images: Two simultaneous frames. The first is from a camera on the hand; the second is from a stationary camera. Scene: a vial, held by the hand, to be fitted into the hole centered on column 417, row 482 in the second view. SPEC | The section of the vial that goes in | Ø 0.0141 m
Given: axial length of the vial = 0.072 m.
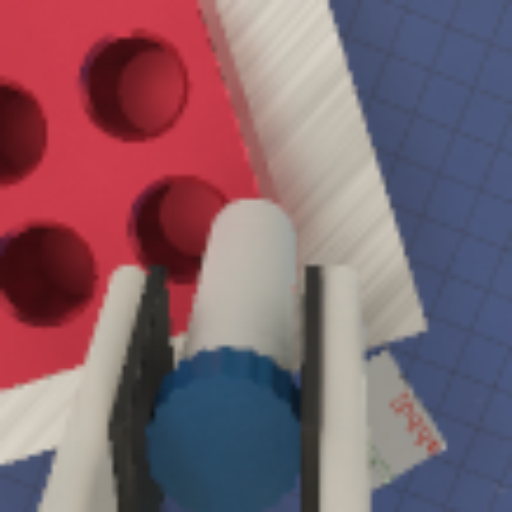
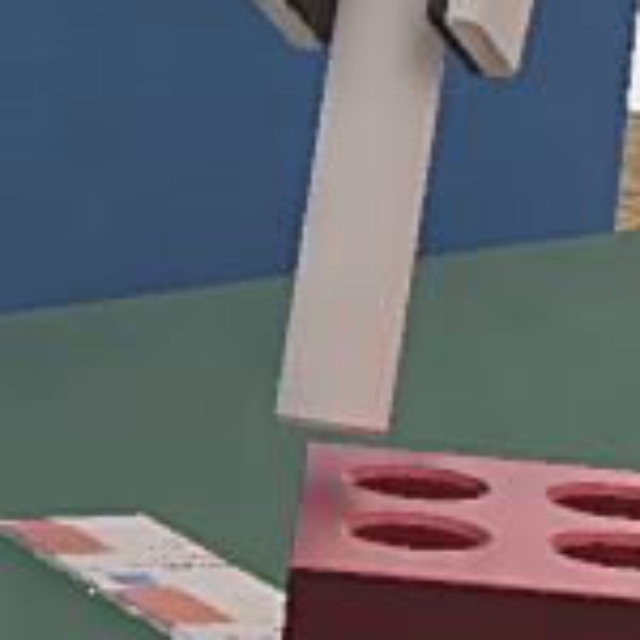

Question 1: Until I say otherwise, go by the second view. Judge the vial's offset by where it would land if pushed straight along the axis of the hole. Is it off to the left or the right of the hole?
left

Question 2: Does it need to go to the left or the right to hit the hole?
right

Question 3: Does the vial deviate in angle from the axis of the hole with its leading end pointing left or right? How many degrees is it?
left, 3°

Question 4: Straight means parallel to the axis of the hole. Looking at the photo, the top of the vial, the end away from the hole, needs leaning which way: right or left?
left

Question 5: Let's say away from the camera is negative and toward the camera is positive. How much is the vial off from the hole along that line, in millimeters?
-4.6 mm

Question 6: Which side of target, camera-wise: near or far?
Far.

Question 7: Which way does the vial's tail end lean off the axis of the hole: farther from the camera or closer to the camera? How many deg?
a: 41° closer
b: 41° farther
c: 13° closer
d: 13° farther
d

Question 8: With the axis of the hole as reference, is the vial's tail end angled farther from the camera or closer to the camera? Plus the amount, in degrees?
farther, 13°
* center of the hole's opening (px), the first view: [181, 229]
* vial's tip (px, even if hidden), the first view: [253, 237]
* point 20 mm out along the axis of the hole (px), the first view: [166, 240]
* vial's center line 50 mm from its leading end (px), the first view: [236, 364]
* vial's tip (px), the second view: [329, 430]
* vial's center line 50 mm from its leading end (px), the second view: [391, 31]
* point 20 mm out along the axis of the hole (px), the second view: [432, 324]
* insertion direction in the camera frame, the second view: [-0.09, 0.95, 0.30]
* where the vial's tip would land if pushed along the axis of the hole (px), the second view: [326, 465]
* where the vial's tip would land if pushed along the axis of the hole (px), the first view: [254, 235]

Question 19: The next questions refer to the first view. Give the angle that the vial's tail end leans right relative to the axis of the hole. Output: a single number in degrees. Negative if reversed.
1

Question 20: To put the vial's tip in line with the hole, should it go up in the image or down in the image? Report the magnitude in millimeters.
up, 0.9 mm
